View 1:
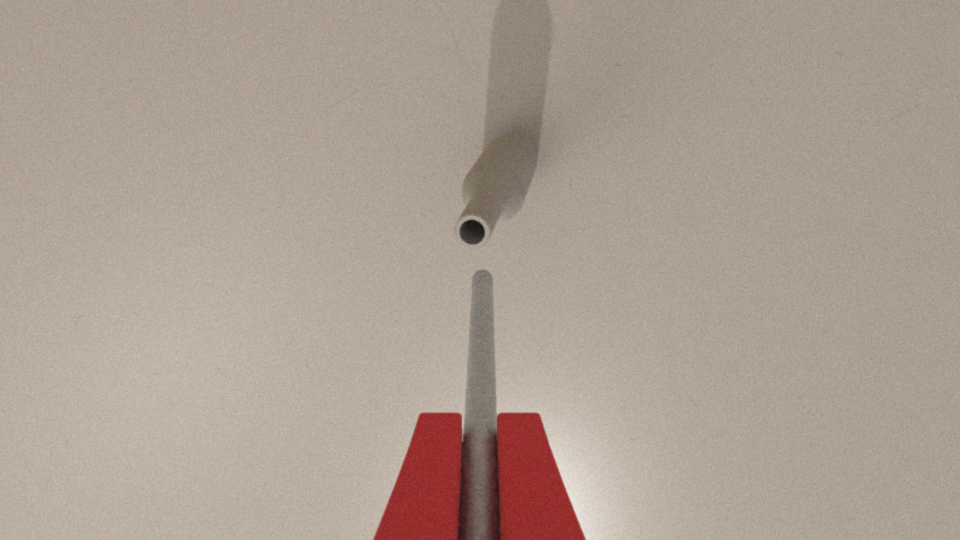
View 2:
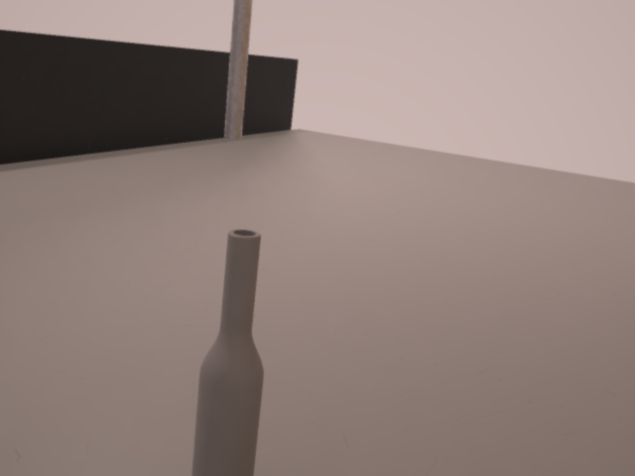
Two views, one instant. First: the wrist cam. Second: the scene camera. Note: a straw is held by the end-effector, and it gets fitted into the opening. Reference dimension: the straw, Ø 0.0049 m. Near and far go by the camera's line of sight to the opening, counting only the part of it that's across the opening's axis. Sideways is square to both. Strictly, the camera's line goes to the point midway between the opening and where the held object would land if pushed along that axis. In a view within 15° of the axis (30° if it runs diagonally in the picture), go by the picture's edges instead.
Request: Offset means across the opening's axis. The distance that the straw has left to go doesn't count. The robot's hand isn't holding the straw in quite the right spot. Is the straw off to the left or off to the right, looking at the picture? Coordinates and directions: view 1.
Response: It's off to the right.

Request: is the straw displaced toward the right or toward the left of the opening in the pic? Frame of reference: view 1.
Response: toward the right

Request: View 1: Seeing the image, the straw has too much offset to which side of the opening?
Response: The right

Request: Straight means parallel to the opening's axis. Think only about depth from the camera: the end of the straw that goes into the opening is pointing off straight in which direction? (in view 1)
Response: Away from the camera

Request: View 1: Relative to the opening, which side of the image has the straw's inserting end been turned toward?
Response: Left
